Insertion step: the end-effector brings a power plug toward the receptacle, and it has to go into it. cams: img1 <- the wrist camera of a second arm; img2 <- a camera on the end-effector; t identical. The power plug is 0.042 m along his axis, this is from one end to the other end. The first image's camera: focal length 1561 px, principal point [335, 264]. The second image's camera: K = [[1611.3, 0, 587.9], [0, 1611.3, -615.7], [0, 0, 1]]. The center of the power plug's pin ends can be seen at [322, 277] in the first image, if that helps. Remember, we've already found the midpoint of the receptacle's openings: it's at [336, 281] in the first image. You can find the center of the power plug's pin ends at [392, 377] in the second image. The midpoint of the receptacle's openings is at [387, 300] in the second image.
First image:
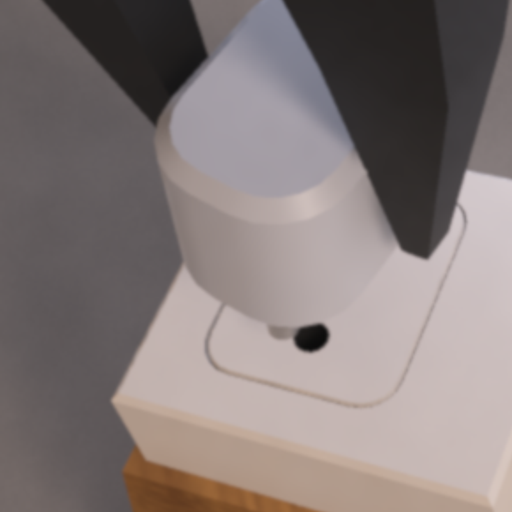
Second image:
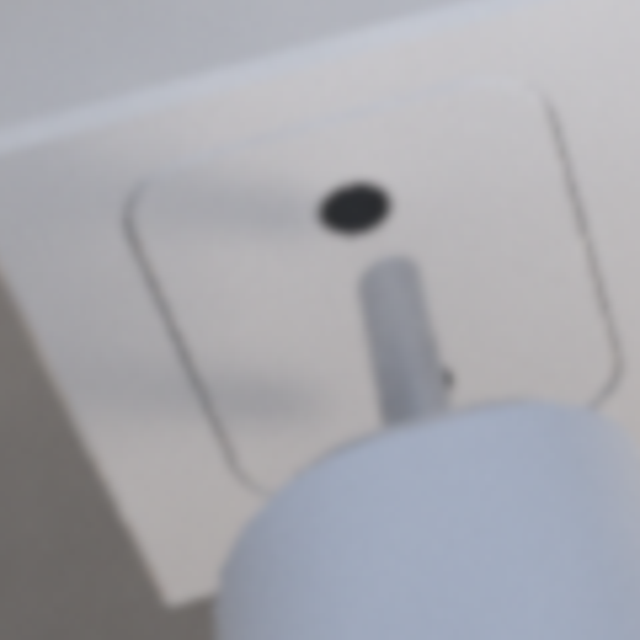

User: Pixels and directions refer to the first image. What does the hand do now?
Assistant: Swing the power plug's rear end 6° left and 3° away from the camera, pivoting on its leading end. Turn it 12° counterclockwise, as seen from its rear end. Shift the power plug 1.7 mm right and 1.6 mm away from the camera. Then guide it straight in.
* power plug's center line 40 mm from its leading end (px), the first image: [299, 93]
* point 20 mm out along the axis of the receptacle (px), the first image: [310, 196]
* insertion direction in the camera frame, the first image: [0.17, 0.56, 0.81]
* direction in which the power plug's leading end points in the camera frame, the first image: [0.06, 0.55, 0.84]
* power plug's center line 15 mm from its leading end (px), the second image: [435, 598]
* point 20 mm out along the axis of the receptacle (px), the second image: [408, 603]
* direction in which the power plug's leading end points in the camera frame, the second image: [-0.28, -0.34, 0.90]
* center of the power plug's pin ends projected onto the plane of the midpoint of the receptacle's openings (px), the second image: [389, 323]
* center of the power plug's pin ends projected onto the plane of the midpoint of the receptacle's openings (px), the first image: [327, 293]

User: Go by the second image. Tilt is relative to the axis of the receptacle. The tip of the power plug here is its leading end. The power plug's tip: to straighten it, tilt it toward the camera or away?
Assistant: Toward, by 2°.
